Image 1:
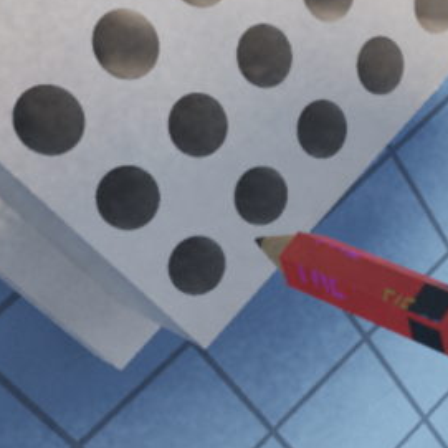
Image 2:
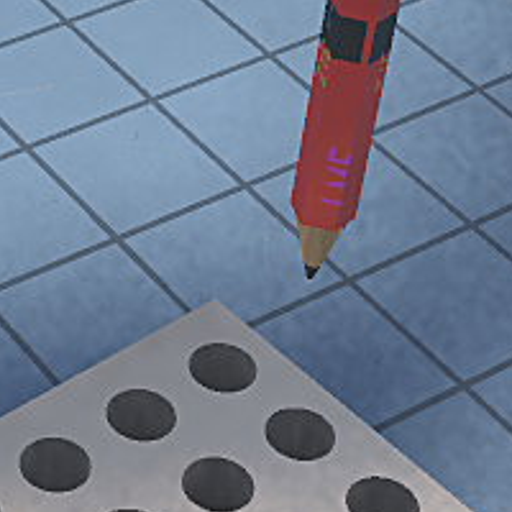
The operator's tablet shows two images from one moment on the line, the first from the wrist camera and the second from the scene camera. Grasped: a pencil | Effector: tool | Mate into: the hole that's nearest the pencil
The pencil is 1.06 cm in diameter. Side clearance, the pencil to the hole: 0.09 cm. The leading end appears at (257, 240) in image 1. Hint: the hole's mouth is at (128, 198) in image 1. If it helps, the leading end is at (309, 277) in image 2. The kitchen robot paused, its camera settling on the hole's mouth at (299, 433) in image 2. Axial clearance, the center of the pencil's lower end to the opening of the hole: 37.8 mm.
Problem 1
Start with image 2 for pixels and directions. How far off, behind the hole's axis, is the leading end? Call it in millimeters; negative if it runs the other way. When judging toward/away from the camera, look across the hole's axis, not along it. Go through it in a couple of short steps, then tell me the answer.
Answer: Image 2: leading end at (309, 277), hole at (299, 433)
Image 1: leading end at (257, 240), hole at (128, 198)
Let g be the gap along the axis, d the offset away from image 2's camera, and s the offset to the right in image 2
s ≈ -3.5 mm
In image 2 it looks 25.2 mm out along the axis: 0.69 g + 0.72 d = 25.2
In image 1 it looks -2.1 mm across the axis (down is positive): 0.96 d + 0.27 s = -2.1
Solving: g = 37.8 mm, d = -1.2 mm
Final answer: -1.2
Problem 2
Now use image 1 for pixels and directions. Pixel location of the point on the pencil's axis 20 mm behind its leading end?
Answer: (325, 268)
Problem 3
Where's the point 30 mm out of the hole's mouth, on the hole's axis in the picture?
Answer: (213, 234)
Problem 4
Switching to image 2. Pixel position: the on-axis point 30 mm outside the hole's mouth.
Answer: (324, 311)
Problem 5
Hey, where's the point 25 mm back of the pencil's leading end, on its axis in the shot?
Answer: (332, 160)
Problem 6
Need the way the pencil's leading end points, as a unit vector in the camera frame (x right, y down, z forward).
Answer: [-0.03, 0.78, 0.62]
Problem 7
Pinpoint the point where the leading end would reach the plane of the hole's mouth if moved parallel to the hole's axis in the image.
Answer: (279, 434)
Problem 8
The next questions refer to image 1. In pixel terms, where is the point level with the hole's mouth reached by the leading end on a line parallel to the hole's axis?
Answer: (147, 194)
